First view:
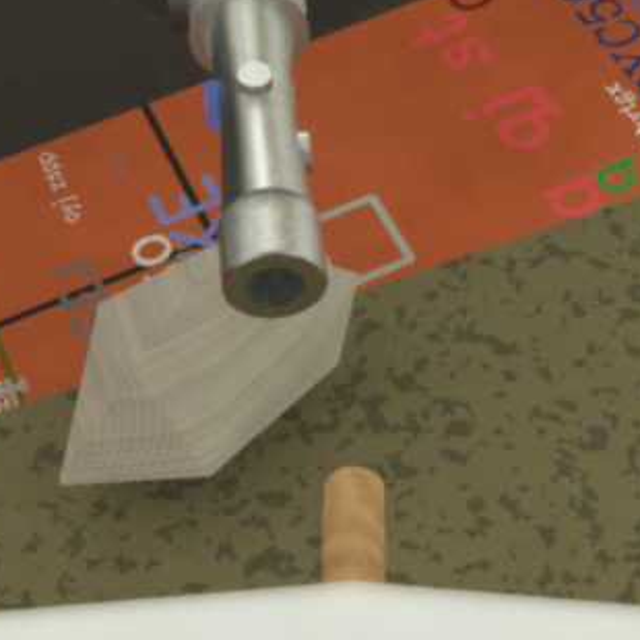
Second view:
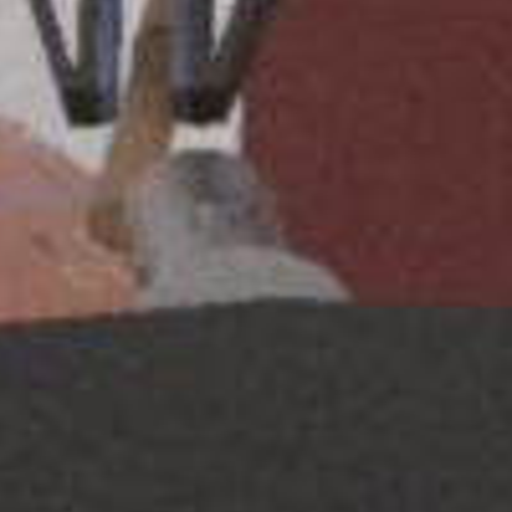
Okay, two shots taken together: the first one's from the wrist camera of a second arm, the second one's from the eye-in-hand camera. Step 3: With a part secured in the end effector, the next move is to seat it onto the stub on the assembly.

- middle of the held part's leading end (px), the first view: [275, 287]
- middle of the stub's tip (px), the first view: [353, 480]
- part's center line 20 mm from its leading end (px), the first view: [262, 158]
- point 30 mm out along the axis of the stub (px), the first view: [353, 286]
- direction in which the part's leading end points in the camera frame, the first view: [0.11, 0.83, -0.54]
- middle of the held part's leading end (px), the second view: [201, 221]
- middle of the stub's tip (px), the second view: [119, 223]
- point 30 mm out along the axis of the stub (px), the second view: [85, 357]
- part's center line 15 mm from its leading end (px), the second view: [213, 266]
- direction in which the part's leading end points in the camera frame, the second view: [-0.14, 0.00, 0.99]
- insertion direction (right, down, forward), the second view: [-0.03, -0.13, 0.99]
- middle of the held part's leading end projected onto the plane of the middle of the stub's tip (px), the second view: [212, 139]
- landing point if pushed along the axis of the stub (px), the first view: [267, 432]
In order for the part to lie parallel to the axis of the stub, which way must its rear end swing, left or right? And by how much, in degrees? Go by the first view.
7° right
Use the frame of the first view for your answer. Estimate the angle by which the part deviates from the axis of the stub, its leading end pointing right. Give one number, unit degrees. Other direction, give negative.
7
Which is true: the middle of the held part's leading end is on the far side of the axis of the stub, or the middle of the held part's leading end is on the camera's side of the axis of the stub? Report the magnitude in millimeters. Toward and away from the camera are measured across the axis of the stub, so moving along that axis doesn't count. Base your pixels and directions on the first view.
7.7 mm to the camera's side
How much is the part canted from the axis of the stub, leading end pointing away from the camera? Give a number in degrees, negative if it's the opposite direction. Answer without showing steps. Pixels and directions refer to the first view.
7
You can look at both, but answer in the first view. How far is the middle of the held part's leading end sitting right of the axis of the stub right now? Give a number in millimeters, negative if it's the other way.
-9.3
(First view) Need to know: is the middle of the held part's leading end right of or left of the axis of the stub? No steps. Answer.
left
